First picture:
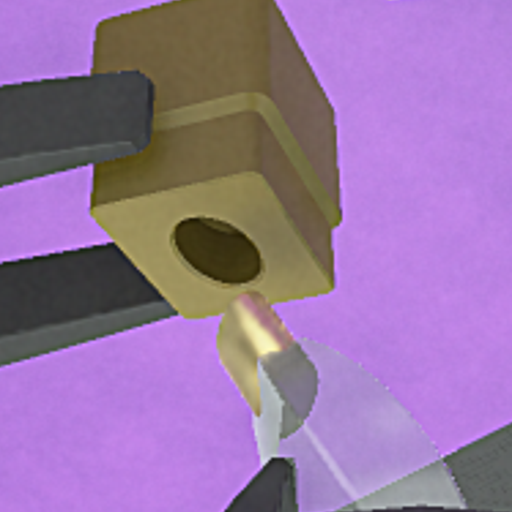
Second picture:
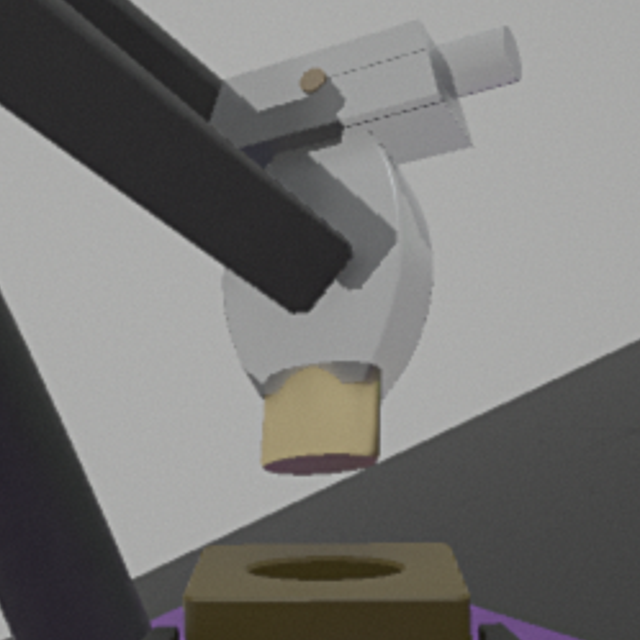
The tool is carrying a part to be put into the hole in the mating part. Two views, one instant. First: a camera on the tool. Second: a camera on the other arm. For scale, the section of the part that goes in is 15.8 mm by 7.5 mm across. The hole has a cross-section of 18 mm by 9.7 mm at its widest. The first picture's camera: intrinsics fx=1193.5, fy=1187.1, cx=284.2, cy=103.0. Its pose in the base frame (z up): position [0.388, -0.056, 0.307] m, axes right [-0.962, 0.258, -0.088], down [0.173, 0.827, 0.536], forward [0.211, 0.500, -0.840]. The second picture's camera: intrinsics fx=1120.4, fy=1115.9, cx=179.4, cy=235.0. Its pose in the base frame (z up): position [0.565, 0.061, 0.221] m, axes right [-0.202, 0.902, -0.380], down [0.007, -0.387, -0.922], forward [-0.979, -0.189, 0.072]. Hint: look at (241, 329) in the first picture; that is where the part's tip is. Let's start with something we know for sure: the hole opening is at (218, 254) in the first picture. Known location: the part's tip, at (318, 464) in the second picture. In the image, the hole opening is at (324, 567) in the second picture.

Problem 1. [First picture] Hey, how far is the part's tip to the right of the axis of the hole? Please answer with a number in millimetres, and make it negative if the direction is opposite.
3.0
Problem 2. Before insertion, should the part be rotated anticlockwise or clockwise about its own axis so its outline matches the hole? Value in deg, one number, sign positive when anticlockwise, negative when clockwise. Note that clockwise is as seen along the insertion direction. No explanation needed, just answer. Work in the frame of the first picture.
26
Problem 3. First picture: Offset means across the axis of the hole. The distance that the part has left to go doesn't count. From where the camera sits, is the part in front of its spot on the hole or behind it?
in front
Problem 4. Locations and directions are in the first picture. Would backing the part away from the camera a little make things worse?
No
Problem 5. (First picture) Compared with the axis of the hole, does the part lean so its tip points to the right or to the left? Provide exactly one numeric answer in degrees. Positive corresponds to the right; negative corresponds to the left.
-29
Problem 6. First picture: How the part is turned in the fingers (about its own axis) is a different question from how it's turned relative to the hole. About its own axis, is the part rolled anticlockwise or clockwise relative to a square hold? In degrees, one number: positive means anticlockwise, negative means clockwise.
-11
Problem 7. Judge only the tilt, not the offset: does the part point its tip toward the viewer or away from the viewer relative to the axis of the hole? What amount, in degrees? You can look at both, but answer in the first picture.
Away, 8 degrees
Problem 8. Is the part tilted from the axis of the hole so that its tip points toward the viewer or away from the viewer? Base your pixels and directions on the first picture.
Away
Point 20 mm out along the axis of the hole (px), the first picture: (217, 398)
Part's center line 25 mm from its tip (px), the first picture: (352, 491)
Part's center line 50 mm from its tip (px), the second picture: (331, 130)
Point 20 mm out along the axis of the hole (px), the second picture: (316, 398)
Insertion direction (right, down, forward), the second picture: [0.04, 1.00, -0.02]
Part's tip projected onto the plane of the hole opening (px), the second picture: (323, 560)
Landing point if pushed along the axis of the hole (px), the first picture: (241, 249)
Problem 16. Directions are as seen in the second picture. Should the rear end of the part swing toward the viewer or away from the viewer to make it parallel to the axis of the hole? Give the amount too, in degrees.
Toward, 30 degrees
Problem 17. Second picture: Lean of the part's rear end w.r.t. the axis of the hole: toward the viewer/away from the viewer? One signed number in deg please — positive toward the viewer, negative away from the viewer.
-30
